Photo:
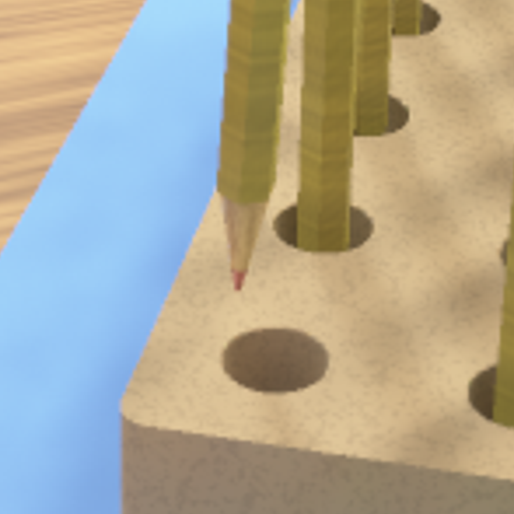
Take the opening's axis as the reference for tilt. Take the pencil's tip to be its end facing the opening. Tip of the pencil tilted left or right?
Left
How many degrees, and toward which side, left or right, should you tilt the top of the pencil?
3 degrees, left
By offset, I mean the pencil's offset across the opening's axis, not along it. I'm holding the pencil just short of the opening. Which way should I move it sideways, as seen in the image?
Right.
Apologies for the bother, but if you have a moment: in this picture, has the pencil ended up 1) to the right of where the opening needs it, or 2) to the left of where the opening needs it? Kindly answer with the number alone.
2
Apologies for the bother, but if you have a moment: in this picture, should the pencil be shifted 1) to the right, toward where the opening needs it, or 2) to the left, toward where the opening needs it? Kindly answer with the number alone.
1
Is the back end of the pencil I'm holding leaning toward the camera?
Yes.
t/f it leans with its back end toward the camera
true
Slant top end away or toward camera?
away
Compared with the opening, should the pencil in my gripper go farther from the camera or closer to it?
It should go closer to the camera.
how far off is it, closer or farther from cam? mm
farther, 8 mm
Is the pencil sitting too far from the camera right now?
Yes
